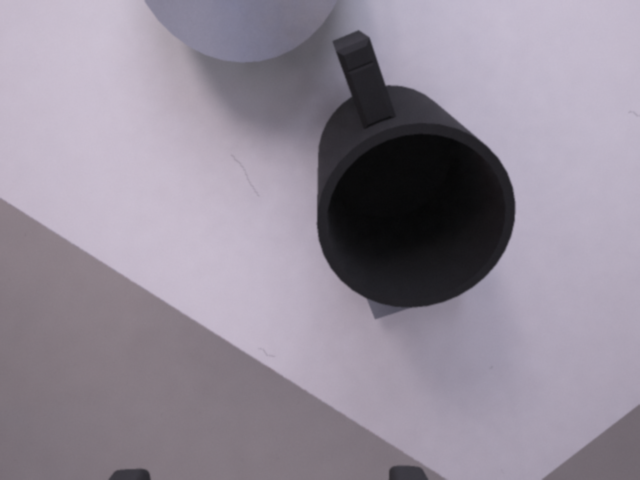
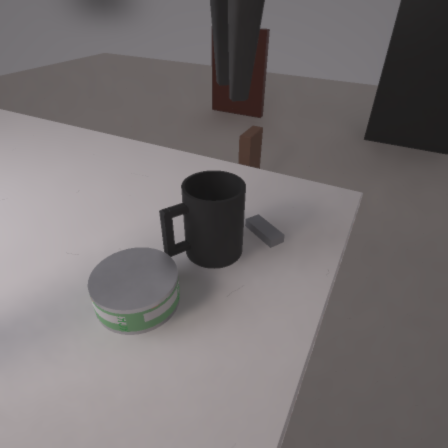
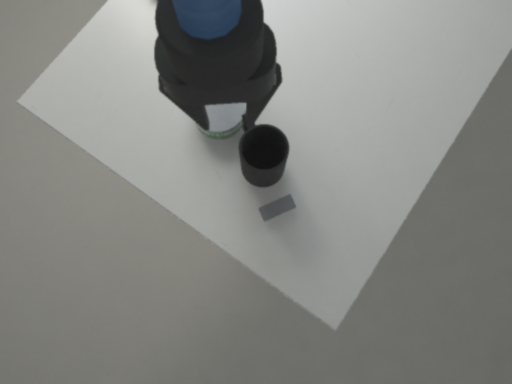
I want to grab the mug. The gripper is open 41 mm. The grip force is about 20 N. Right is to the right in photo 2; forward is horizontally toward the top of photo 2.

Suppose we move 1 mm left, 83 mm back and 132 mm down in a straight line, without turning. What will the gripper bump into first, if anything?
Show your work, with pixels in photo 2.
Path of the gripper's tip: (231, 91) to (228, 285)
Height above the table: 197 mm to 65 mm
Nothing is in the way.
Answer: Nothing
